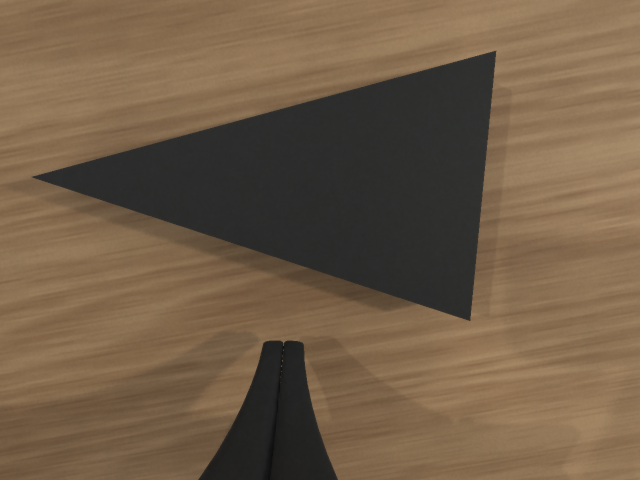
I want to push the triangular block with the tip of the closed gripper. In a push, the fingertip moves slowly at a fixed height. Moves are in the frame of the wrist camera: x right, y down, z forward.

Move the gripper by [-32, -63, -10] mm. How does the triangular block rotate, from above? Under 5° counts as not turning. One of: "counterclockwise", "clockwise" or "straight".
clockwise
